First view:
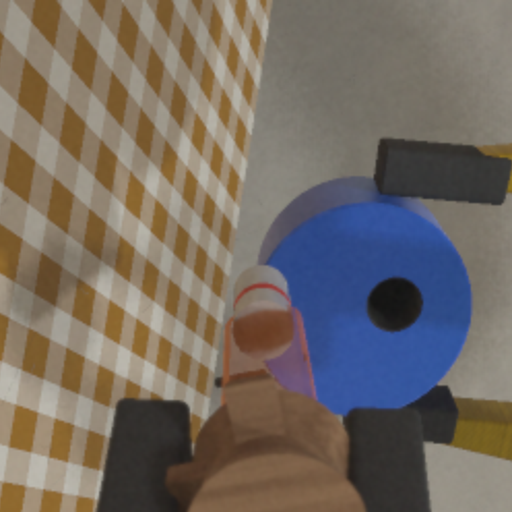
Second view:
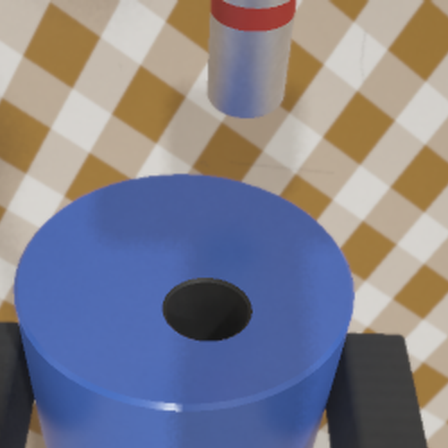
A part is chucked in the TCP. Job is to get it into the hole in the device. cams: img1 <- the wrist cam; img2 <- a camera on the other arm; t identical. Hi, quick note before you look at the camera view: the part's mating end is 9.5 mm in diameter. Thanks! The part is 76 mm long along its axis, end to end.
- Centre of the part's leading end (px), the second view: (244, 96)
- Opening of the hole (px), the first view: (394, 305)
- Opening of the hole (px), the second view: (207, 308)
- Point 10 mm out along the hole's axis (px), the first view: (400, 322)
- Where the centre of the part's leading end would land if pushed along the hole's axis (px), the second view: (236, 179)

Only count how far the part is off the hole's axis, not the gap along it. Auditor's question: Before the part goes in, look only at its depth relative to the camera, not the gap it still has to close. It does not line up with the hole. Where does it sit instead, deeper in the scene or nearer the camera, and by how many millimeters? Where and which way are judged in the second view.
Deeper in the scene, 25.2 mm

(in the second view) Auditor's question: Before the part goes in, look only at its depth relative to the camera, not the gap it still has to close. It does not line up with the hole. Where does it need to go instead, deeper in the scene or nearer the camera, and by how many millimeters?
Nearer the camera, 25.2 mm
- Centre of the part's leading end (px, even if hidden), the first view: (261, 291)

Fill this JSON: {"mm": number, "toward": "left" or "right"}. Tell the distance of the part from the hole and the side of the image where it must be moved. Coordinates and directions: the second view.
{"mm": 2.3, "toward": "left"}

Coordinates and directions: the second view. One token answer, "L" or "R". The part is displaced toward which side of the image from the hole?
R
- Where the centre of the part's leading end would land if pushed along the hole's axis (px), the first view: (262, 272)
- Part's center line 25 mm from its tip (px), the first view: (264, 344)
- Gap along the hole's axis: 11.9 mm

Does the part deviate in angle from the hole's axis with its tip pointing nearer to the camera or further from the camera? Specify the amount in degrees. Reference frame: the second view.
Further, 2.6°
